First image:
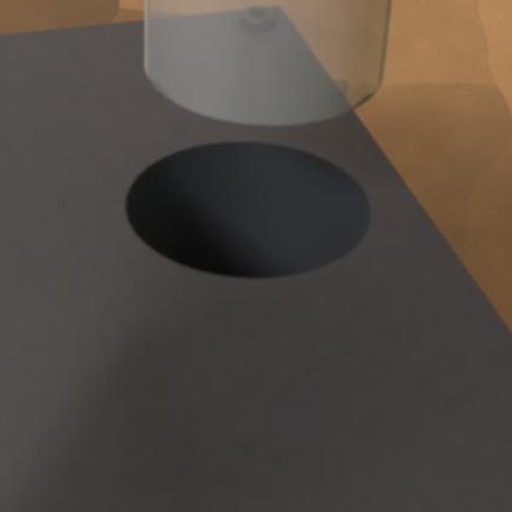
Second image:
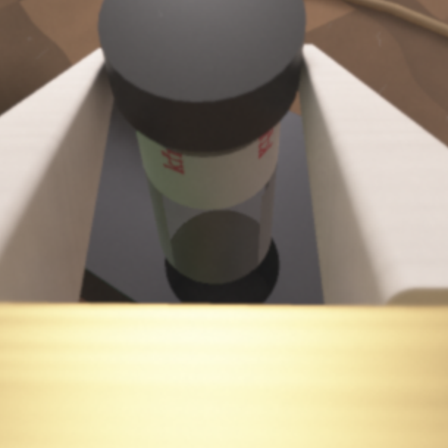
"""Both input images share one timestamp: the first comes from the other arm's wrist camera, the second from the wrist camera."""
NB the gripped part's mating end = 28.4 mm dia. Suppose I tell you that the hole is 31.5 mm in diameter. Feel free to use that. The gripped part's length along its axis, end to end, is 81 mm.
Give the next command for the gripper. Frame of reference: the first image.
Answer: It's lined up and straight, so guide it straight in.
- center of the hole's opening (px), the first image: [248, 205]
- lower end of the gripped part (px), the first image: [263, 71]
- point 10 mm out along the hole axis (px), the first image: [251, 137]
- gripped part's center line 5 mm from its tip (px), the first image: [265, 33]
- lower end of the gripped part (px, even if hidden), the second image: [214, 230]
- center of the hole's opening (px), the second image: [221, 261]
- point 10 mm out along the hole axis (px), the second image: [221, 246]
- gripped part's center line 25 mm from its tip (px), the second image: [211, 182]
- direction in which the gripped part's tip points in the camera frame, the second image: [0.07, 0.60, 0.80]
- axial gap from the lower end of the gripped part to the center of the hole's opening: 2.0 cm
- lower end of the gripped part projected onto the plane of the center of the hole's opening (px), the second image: [216, 261]
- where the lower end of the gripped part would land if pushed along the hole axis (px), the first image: [255, 209]

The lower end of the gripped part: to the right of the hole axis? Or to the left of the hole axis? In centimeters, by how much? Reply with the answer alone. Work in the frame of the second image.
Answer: 0.1 cm left

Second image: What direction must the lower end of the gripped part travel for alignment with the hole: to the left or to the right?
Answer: right
